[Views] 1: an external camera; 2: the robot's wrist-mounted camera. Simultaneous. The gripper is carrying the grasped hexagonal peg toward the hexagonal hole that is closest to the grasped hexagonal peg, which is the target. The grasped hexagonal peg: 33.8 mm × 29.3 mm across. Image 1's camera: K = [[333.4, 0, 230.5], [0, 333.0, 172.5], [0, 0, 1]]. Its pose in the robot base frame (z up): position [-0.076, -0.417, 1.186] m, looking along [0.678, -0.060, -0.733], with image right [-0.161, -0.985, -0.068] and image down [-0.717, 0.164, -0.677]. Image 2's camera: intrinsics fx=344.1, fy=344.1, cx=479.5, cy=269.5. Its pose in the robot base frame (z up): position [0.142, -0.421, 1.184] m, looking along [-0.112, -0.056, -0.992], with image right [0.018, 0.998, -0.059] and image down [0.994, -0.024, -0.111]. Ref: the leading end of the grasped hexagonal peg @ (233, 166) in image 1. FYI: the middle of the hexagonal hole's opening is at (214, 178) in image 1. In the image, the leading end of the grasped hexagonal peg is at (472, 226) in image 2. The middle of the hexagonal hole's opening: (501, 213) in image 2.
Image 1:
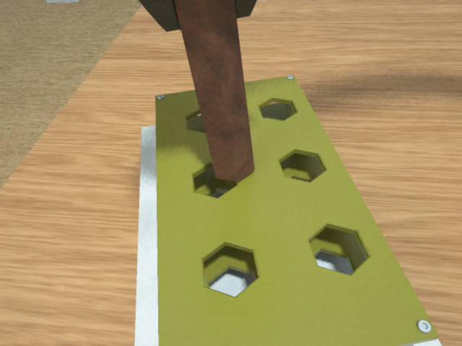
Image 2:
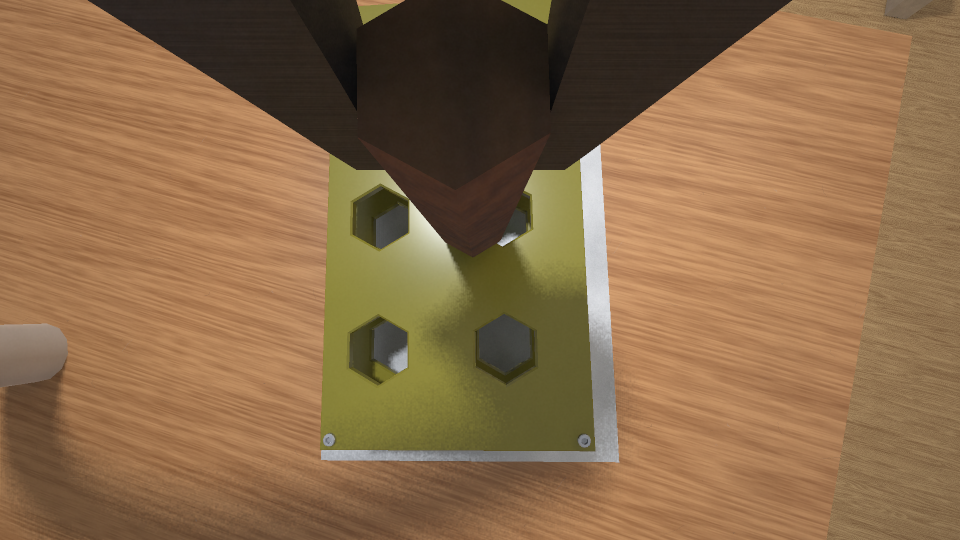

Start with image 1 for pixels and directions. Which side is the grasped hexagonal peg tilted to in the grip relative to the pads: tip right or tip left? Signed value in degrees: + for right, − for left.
0
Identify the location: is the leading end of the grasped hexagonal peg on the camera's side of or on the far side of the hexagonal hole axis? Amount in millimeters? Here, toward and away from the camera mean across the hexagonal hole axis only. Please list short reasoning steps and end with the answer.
Image 1: tip at (233, 166), hexagonal hole at (214, 178)
Image 2: tip at (472, 226), hexagonal hole at (501, 213)
Let g be the gap along the axis, d the offset away from image 1's camera, and s the offset to the right in image 1
s ≈ 15.3 mm
In image 1 it looks 6.8 mm out along the axis: 0.67 g + 0.74 d - 0.03 s = 6.8
In image 2 it looks -6.9 mm out along the axis: 0.27 g - 0.96 d + 0.02 s = -6.9
Solving: g = 1.9 mm, d = 8.1 mm
Answer: far side, 8.1 mm
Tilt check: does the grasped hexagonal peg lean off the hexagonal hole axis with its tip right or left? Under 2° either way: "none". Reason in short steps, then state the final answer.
Tip at (233, 166)
50 mm back along its center line: (223, 110)
If it were straight, that would be at (228, 112)
The difference has a component of 4.7 px left
At about 1.54 px/mm, that's 4.7 / 1.54 = 3.1 mm
Its tail end leans asin(3.1 / 50) = 4° that way, so its tip points right
Answer: right
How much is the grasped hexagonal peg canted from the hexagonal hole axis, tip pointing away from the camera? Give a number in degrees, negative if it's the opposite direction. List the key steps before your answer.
Tip at (233, 166)
50 mm back along its center line: (223, 110)
If it were straight, that would be at (228, 112)
The difference has a component of 3.2 px away from the camera
At about 0.94 px/mm, that's 3.2 / 0.94 = 3.4 mm
Its tail end leans asin(3.4 / 50) = 4° that way, so its tip points towards the camera
Answer: -4
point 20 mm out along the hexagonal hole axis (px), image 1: (211, 159)
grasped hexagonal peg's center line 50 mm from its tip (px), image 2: (469, 204)
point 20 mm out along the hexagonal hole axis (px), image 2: (501, 201)
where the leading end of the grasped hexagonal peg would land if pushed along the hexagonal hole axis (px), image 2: (472, 226)
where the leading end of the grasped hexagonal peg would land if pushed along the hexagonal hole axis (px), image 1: (233, 168)
